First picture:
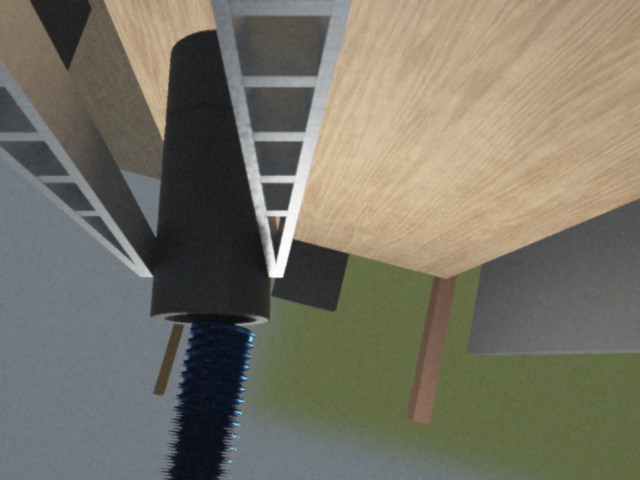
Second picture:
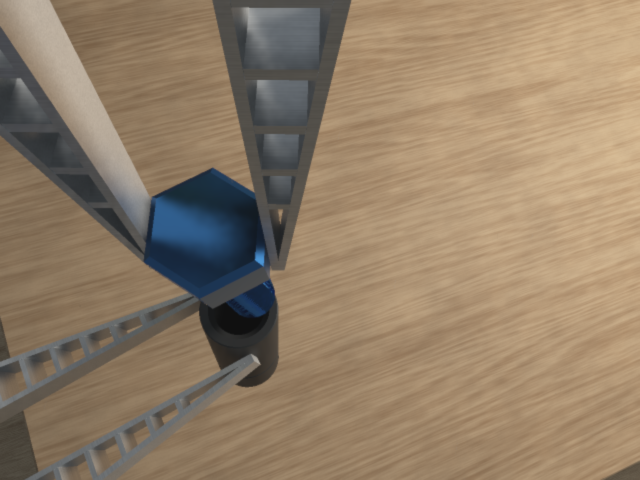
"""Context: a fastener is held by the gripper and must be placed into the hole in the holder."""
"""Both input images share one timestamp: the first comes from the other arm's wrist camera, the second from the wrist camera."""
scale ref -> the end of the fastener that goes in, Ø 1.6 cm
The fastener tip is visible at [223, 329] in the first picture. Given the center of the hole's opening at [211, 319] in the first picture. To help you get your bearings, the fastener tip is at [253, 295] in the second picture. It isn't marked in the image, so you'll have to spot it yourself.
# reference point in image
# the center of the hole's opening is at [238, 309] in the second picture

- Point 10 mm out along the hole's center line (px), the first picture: [208, 364]
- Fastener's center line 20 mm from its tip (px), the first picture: [206, 415]
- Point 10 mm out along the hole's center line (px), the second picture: [236, 299]
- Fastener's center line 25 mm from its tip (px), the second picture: [242, 281]
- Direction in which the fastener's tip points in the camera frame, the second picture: [0.01, 0.27, 0.96]
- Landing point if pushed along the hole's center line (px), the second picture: [253, 297]
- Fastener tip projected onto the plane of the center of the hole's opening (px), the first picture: [223, 322]
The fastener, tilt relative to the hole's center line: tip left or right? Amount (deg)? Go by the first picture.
8 degrees right
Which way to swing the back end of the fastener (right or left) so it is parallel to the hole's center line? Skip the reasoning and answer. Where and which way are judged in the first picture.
Right
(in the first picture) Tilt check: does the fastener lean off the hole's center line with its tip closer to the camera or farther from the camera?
Farther
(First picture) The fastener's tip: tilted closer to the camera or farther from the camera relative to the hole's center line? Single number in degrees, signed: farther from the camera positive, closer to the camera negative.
7
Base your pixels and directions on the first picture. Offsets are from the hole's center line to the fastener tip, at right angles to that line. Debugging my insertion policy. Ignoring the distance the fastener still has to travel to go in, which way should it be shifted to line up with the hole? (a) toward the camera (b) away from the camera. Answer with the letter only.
a
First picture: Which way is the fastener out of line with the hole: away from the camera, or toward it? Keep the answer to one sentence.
It is out of line away from the camera.
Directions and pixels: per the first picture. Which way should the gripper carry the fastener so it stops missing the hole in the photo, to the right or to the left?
It should carry it to the left.
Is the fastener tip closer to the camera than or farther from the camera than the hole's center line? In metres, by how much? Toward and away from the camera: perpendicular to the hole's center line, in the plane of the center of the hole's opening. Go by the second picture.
0.0035 m farther
